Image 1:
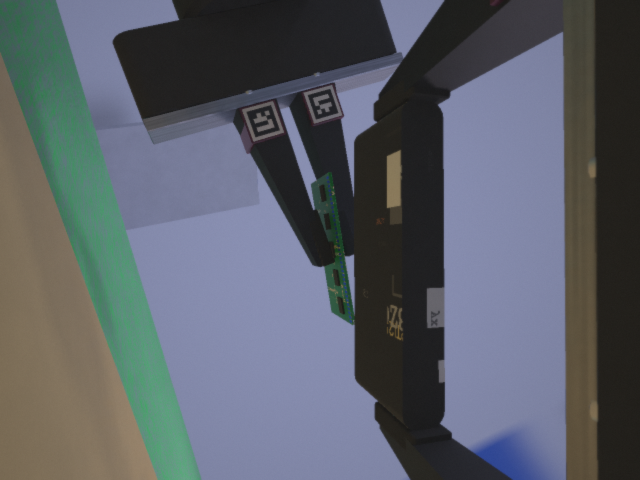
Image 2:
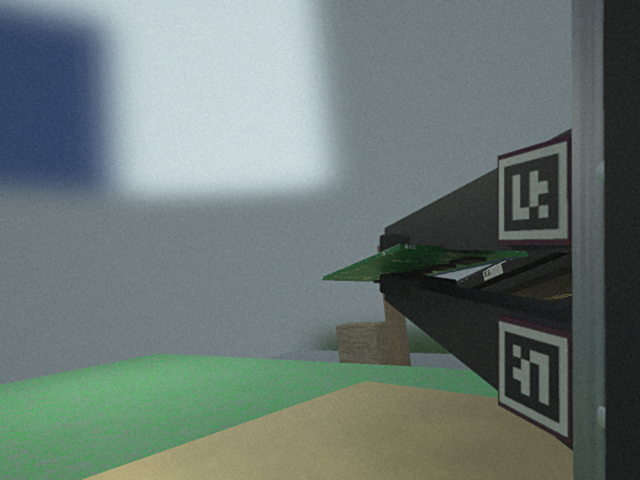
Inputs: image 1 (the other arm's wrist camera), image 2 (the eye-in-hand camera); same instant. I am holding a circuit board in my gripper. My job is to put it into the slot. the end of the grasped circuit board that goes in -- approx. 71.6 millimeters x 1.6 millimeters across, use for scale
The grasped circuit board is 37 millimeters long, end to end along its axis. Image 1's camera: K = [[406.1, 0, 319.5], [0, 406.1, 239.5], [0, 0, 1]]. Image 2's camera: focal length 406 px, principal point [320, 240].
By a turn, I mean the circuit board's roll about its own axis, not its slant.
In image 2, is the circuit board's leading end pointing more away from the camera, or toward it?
away

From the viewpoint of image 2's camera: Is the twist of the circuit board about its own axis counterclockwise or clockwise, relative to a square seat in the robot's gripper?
counterclockwise
